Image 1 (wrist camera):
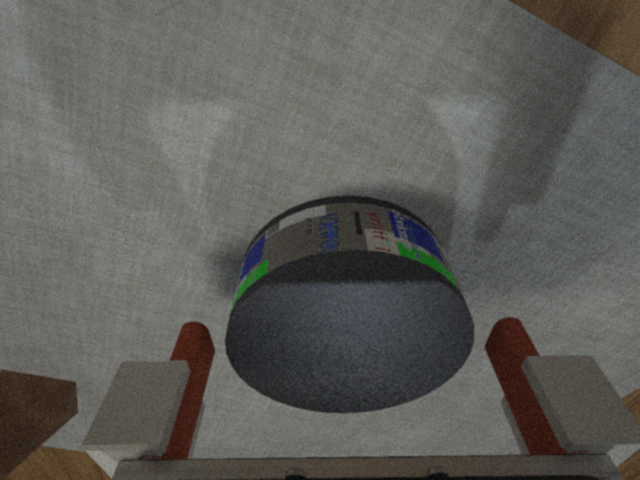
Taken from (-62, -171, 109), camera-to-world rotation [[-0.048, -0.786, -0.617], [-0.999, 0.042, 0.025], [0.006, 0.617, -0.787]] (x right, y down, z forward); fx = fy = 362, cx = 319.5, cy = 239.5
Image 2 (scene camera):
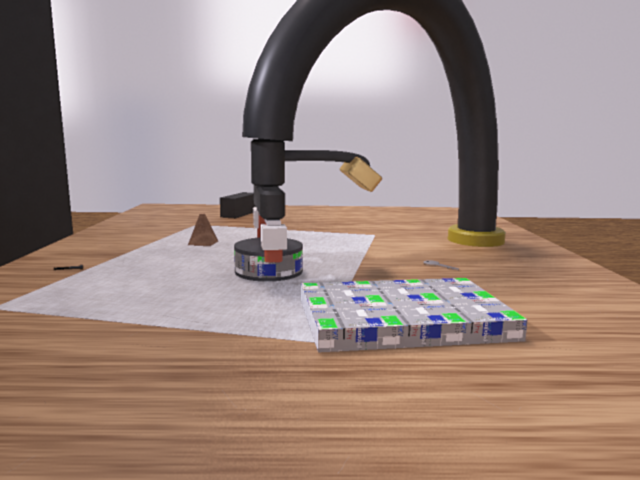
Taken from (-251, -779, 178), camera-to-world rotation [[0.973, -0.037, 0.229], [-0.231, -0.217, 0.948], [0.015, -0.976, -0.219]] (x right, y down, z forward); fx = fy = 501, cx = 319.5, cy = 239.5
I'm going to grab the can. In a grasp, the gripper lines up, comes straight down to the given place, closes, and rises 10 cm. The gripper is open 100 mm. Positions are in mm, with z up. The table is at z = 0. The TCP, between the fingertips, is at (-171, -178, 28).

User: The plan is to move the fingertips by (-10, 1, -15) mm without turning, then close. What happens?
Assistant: It's held firmly, and lifts cleanly.

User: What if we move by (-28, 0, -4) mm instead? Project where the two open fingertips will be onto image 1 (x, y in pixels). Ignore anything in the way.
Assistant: (230, 370) and (468, 367)

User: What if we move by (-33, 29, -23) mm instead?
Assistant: (179, 343) and (391, 340)

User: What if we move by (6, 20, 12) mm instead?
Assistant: (138, 357) and (443, 353)
